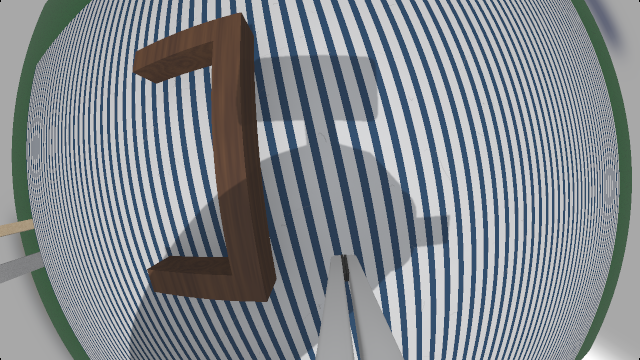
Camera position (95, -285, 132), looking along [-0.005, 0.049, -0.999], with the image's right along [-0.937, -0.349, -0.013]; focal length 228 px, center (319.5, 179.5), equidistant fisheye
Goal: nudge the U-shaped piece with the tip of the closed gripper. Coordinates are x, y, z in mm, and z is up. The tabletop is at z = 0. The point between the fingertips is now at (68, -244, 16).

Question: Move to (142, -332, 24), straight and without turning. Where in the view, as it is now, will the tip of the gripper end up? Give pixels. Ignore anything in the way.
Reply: (269, 53)

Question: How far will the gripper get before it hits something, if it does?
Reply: All the way
